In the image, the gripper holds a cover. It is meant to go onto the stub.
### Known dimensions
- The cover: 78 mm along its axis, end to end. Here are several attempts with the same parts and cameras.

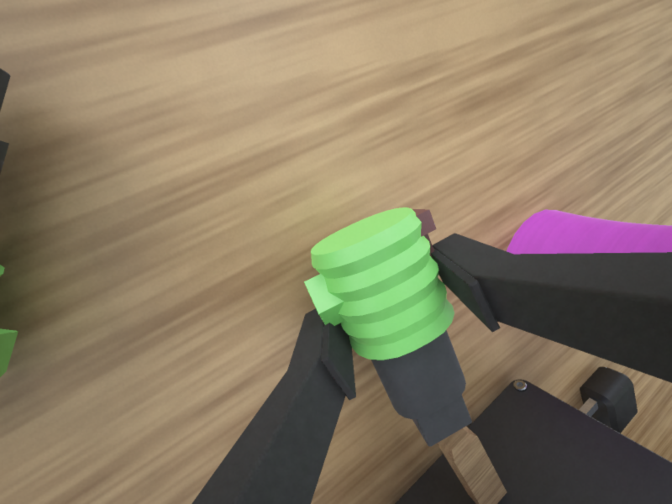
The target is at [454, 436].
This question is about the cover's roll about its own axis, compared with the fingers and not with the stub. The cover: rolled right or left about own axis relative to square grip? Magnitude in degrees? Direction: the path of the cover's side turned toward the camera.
right, 12°
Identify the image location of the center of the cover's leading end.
[440, 419]

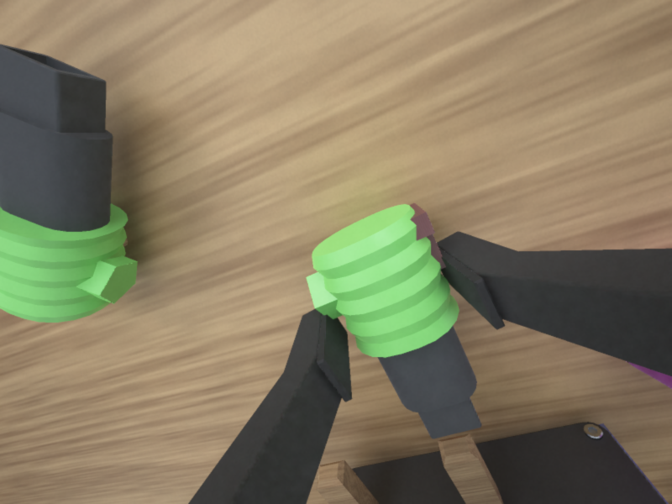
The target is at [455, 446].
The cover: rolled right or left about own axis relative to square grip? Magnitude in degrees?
left, 7°
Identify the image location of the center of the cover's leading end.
[450, 415]

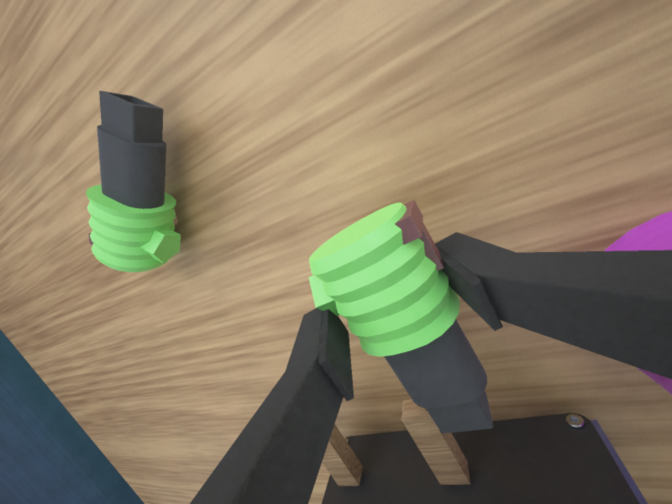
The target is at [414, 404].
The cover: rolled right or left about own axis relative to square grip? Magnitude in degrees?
left, 19°
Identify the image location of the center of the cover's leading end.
[464, 412]

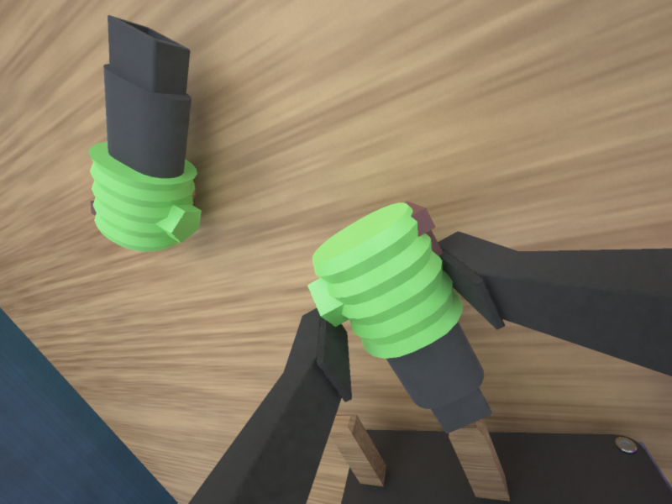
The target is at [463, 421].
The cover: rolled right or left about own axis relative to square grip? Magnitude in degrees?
0°
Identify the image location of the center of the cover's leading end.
[460, 407]

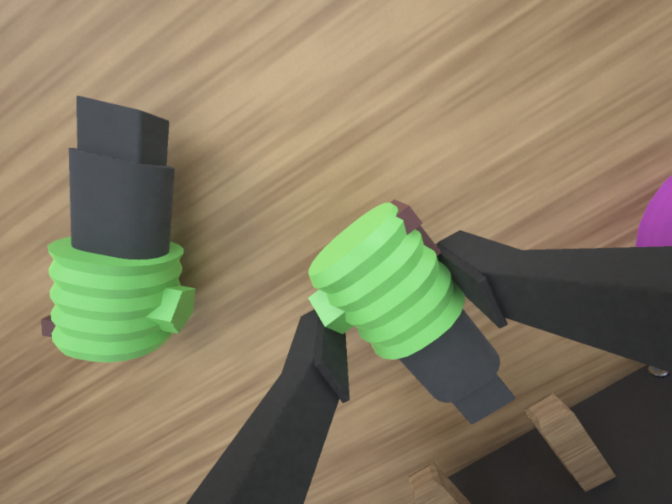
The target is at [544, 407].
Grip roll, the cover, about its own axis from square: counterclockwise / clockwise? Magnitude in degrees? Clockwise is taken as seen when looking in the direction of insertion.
0°
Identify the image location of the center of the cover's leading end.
[483, 396]

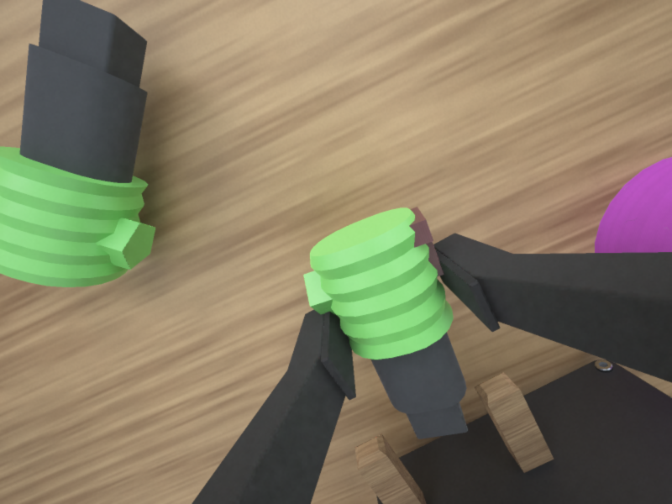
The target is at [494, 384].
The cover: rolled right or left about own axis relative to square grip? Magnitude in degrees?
left, 10°
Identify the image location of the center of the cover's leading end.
[438, 417]

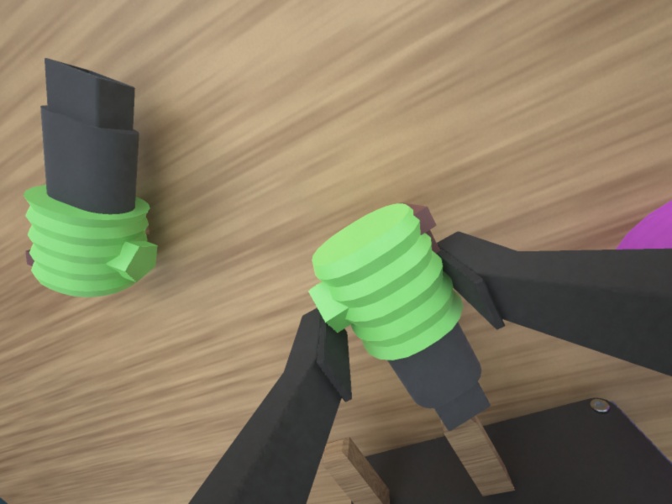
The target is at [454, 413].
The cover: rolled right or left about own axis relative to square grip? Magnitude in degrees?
right, 8°
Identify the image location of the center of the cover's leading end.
[458, 403]

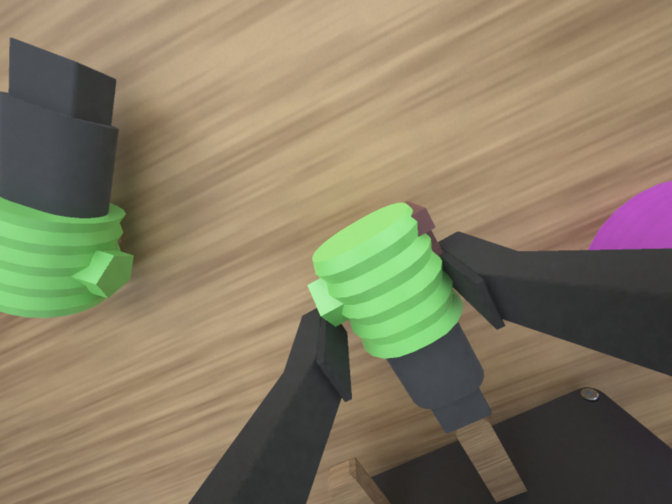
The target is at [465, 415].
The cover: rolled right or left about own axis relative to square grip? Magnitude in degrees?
0°
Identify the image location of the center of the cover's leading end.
[460, 407]
